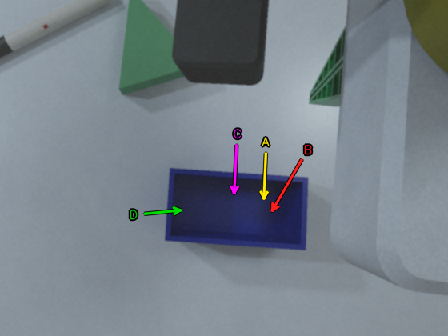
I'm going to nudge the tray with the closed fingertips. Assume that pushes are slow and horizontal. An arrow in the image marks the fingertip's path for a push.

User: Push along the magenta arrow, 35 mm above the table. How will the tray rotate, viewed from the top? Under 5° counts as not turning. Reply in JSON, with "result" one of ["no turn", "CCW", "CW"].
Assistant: {"result": "no turn"}
